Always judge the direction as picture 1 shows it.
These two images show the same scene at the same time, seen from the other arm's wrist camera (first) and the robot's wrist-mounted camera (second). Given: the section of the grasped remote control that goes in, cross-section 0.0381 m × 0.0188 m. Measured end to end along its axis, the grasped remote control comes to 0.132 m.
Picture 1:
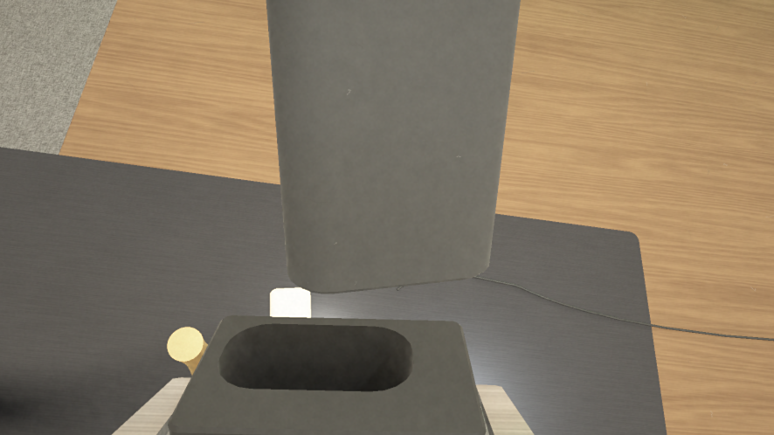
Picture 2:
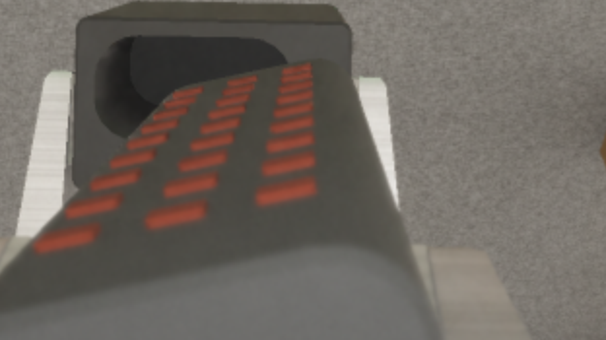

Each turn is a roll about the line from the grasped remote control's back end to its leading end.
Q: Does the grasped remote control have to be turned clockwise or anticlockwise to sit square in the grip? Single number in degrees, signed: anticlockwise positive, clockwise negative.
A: -13
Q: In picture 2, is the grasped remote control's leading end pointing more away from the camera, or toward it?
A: away
